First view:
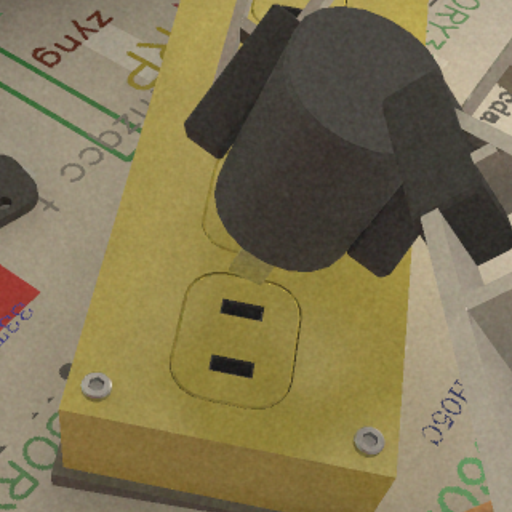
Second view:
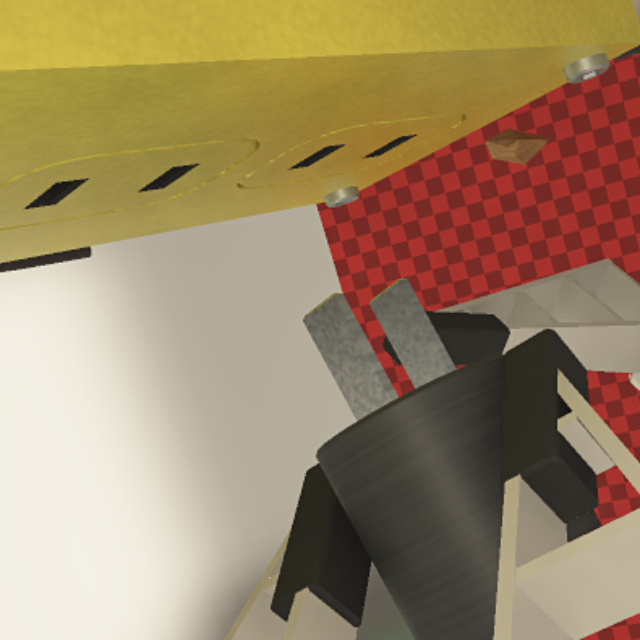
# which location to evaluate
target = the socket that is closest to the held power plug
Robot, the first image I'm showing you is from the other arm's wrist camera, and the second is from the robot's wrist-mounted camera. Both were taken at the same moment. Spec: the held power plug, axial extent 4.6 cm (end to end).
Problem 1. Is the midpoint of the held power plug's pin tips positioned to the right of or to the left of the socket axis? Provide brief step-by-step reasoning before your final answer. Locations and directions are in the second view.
Tip at (355, 296), socket at (354, 151)
Gap along the axis ≈ 17.6 mm
Pushed straight in, it lands at (305, 158)
Its miss has a component of 48.0 px to the left
Scale that way ≈ 8.02 px/mm
Offset = 48.0 / 8.02 = 6.0 mm
Final answer: Left
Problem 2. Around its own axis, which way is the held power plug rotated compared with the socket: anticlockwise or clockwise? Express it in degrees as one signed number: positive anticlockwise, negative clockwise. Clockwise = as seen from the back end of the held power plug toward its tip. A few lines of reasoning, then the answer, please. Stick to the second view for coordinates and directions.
Across its tip, its midline runs from (339, 308) to (371, 284)
Matched to the socket, that would run from (342, 307) to (368, 284)
So it's rolled about 8° clockwise
Final answer: -8
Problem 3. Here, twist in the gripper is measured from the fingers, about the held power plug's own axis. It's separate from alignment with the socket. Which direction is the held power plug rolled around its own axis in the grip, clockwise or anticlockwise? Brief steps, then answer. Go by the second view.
Across its tip, its midline runs from (339, 308) to (371, 284)
Square in the fingers, that would run from (336, 308) to (374, 283)
So it's rolled about 14° anticlockwise
Final answer: Anticlockwise
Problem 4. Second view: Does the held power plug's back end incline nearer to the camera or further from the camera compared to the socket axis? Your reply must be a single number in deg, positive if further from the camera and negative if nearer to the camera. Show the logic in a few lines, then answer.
If it were straight, the held power plug would be seen about 87° from end-on
It's seen about 78° from end-on
Its back end leans 87 - 78 = 9° nearer to the camera, so its tip points further from the camera
Final answer: -9
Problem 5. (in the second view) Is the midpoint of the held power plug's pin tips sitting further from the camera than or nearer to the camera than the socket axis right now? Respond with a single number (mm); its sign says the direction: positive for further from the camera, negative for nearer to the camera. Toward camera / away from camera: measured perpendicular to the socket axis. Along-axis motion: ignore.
-5.3
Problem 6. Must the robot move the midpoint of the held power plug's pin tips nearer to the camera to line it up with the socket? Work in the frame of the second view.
No
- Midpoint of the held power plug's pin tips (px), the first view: (255, 249)
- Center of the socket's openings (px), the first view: (237, 337)
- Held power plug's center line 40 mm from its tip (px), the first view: (352, 103)
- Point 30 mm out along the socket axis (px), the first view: (258, 243)
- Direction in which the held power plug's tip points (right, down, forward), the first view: [-0.31, 0.49, 0.81]
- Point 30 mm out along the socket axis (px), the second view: (432, 373)
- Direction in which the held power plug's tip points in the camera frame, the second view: [-0.48, -0.88, 0.01]
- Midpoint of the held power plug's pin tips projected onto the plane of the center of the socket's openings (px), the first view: (242, 302)
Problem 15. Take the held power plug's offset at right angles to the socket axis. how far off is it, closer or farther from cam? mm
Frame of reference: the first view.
farther, 8.0 mm
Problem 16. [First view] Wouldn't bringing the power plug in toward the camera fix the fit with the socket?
Yes
